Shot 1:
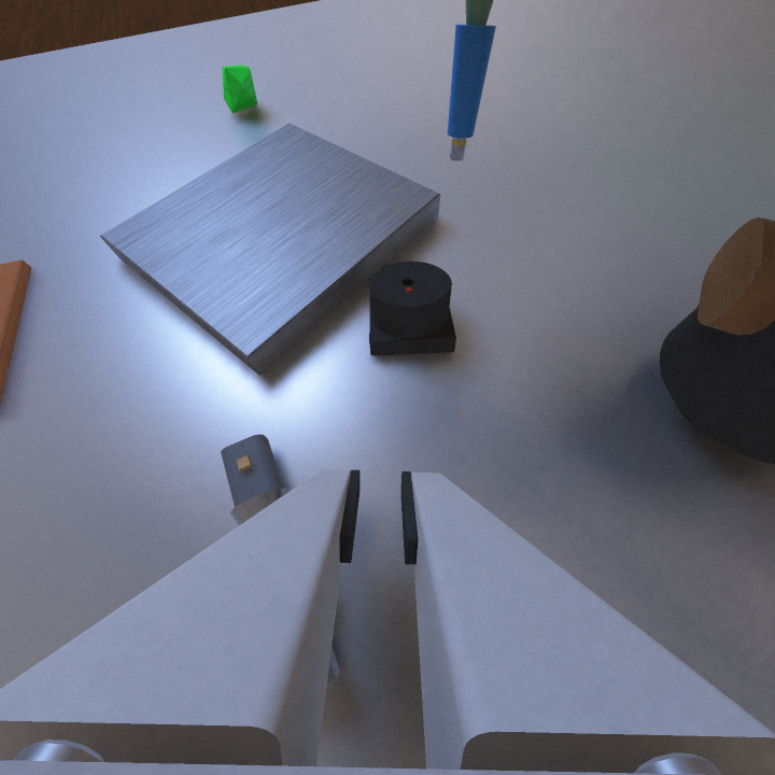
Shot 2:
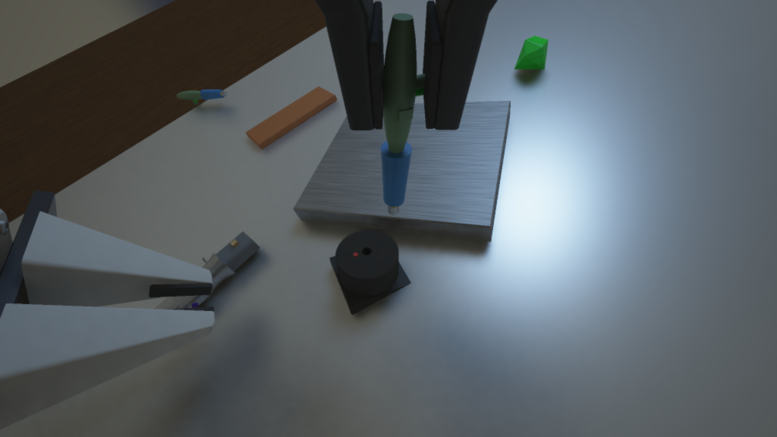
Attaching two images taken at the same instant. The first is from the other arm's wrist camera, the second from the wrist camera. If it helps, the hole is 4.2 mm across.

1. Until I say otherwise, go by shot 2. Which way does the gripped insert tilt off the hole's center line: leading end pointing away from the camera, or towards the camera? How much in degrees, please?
3° away

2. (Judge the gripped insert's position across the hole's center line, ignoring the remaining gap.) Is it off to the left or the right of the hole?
right

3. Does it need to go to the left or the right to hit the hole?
left

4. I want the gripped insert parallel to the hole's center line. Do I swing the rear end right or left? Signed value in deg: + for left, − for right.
2

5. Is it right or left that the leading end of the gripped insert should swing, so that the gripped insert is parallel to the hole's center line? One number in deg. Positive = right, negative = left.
2

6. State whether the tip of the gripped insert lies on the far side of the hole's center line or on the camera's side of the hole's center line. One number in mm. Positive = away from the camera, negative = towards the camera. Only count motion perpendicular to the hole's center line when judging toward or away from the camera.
-11

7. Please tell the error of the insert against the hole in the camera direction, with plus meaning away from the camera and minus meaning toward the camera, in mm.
-11 mm

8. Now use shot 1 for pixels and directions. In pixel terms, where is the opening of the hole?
(407, 281)

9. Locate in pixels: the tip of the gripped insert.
(456, 158)

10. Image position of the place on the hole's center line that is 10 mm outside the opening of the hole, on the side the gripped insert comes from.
(407, 253)

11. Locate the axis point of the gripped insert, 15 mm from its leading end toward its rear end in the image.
(466, 89)

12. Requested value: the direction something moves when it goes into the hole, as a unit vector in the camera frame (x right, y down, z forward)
[0.04, 0.66, 0.75]

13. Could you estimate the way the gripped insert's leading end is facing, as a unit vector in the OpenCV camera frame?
[-0.02, 0.68, 0.74]

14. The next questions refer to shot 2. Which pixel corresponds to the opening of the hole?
(366, 251)

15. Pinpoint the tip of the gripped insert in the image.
(393, 211)

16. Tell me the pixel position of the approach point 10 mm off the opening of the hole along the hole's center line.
(365, 235)

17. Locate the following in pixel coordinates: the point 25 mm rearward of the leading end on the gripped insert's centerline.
(396, 151)

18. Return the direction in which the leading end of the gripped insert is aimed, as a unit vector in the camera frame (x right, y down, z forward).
[-0.03, 0.66, 0.75]

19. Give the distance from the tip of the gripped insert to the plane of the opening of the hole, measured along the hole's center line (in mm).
34

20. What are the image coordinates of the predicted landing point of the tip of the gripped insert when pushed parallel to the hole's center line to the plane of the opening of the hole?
(394, 269)

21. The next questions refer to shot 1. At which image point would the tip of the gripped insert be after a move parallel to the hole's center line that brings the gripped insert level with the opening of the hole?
(446, 269)

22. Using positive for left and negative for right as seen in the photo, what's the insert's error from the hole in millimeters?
-13 mm

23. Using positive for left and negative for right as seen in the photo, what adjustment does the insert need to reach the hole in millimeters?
+13 mm
